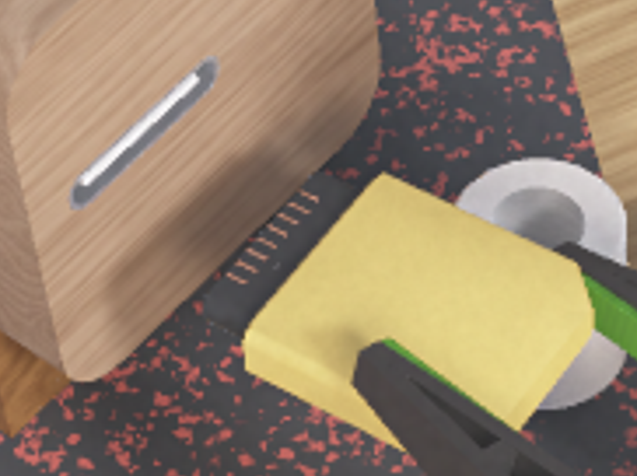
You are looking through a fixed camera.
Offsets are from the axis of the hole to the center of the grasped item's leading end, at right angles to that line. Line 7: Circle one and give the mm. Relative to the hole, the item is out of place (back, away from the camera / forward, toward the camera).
Back, away from the camera, 10.1 mm
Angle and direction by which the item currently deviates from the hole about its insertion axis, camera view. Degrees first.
3° clockwise
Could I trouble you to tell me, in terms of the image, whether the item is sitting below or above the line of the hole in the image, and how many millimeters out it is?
Below, 5.0 mm
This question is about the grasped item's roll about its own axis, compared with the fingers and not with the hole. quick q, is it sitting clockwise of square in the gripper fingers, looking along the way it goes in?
no
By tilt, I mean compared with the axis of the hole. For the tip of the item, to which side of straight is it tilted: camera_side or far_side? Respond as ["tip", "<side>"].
["tip", "camera_side"]
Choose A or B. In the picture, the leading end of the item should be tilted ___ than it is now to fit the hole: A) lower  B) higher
B
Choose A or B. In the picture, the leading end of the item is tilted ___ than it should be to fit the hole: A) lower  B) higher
A
